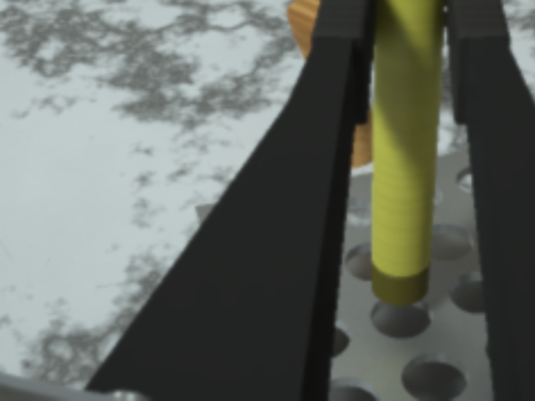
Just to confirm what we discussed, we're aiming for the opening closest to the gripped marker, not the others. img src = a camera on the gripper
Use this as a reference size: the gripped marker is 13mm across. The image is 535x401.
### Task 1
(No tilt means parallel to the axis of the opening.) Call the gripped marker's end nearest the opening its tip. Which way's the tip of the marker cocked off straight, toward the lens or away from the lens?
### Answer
Toward

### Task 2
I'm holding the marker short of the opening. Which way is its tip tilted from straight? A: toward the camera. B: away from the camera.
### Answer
A

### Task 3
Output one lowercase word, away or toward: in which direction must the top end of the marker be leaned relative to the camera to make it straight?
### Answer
toward

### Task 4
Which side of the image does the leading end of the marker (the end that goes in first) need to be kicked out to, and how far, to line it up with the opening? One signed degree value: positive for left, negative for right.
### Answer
-2°

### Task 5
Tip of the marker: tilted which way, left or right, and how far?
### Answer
2° to the left

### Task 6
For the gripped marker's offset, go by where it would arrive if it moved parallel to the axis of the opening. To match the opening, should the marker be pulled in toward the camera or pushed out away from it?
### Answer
Pulled in
